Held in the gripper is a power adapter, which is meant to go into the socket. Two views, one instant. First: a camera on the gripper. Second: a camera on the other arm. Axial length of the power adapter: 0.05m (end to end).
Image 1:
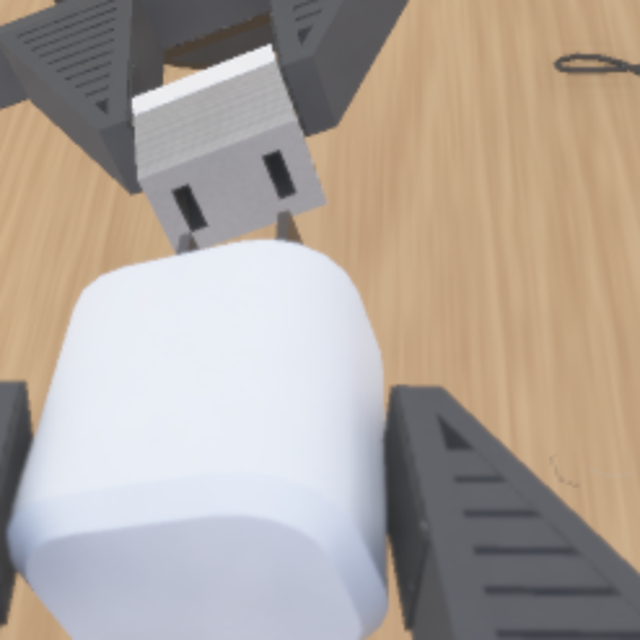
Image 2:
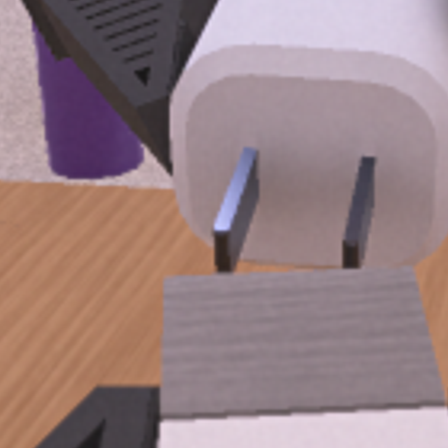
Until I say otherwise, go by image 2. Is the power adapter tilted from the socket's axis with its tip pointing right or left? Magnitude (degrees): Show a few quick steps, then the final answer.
Tip at [285, 264]
50 mm back along its center line: [346, 44]
If it were straight, that would be at [262, 41]
The difference has a component of 83.2 px right
At about 7.7 px/mm, that's 83.2 / 7.7 = 10.8 mm
Its tail end leans asin(10.8 / 50) = 12° that way, so its tip points left
Answer: left, 12 deg
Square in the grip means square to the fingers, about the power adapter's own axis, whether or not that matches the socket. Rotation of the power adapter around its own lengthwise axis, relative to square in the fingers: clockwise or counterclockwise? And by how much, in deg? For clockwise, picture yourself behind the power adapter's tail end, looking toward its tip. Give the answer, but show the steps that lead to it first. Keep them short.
Across its tip, its midline runs from [213, 258] to [357, 269]
Square in the fingers, that would run from [219, 279] to [353, 247]
So it's rolled about 21° counterclockwise
Answer: counterclockwise, 21 deg
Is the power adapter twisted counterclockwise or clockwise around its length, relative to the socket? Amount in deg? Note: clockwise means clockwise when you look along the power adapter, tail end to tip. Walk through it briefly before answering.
Across its tip, its midline runs from [213, 258] to [357, 269]
Matched to the socket, that would run from [213, 257] to [357, 270]
So it's rolled about 0°
Answer: 0 deg
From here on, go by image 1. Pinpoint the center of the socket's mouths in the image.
[234, 192]
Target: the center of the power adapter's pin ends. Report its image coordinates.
[242, 240]
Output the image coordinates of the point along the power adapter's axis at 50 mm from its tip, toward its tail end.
[193, 599]
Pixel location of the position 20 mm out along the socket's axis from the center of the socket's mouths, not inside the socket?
[253, 282]
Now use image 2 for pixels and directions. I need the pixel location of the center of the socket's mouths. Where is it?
[289, 333]
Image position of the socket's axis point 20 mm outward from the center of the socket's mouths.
[277, 213]
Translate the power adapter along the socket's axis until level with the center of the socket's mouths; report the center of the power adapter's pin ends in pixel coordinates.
[292, 334]
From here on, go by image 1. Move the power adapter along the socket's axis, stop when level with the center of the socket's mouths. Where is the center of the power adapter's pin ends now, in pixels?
[233, 193]
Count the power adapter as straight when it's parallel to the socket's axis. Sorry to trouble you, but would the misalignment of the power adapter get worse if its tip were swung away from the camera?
No
